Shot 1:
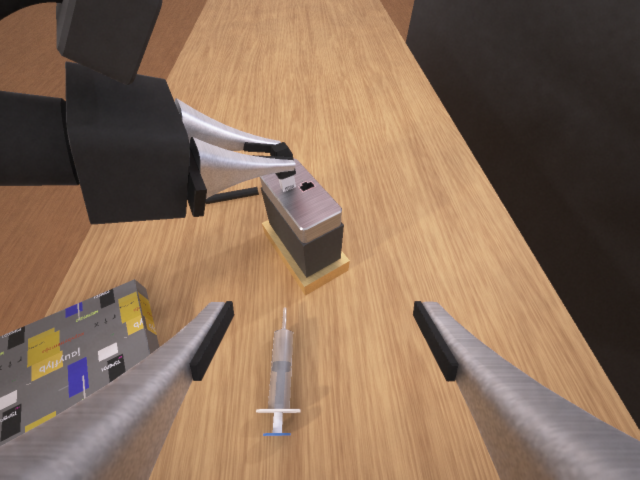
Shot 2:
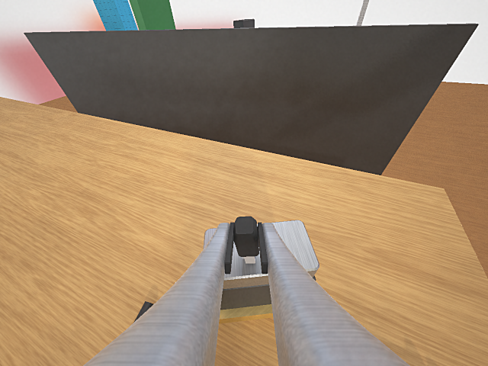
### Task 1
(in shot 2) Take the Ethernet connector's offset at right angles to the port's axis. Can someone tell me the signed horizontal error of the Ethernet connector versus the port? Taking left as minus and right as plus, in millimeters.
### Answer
-4.5 mm
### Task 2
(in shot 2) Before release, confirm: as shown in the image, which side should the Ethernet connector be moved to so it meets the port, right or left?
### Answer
Right
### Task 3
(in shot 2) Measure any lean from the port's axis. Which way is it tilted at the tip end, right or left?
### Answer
right
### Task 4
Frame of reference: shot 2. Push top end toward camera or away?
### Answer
away
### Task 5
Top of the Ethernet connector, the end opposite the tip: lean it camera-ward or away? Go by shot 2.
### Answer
Away
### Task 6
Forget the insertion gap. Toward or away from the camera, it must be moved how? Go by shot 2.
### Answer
Away from the camera
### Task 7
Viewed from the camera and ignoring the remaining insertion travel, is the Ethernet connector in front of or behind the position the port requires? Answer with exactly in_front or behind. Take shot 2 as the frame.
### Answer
in_front
